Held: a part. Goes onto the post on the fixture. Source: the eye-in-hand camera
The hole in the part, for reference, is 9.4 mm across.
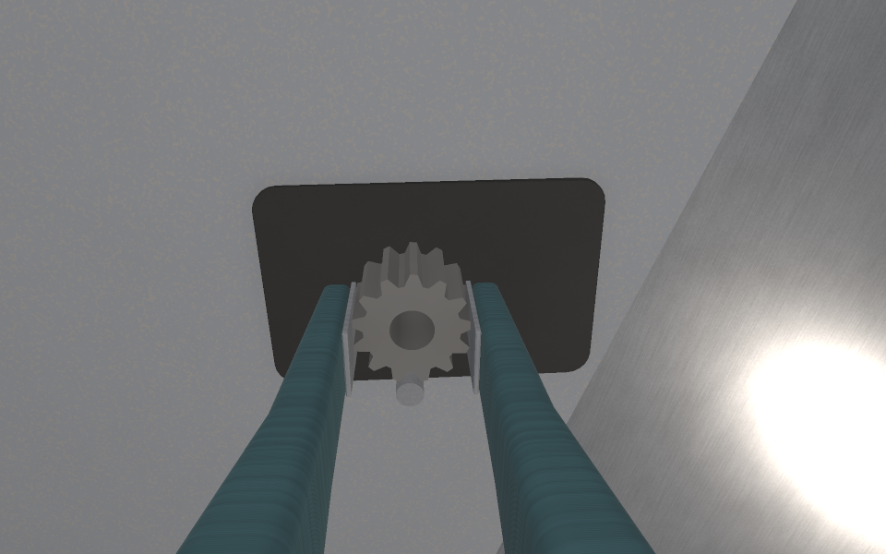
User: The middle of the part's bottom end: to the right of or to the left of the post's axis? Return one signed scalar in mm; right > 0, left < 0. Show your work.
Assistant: Leading end at (411, 293), post at (410, 394)
Gap along the axis ≈ 3.9 mm
Pushed straight on, it lands at (411, 285)
Its miss has a component of 2.5 px right
Scale that way ≈ 4.04 px/mm
Offset = 2.5 / 4.04 = 0.6 mm
Answer: 0.6
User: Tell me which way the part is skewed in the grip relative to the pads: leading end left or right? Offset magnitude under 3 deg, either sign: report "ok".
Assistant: ok
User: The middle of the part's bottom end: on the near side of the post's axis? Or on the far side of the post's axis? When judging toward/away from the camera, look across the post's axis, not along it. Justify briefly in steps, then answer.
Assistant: Leading end at (411, 293), post at (410, 394)
Gap along the axis ≈ 3.9 mm
Pushed straight on, it lands at (411, 285)
Its miss has a component of 109.0 px to the near side
Scale that way ≈ 3.48 px/mm
Offset = 109.0 / 3.48 = 31.3 mm
Answer: near side
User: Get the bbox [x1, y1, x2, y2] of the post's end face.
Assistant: [395, 383, 424, 406]
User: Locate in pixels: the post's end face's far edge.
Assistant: (410, 406)
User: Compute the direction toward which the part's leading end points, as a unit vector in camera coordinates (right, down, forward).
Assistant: [-0.05, -0.42, 0.90]
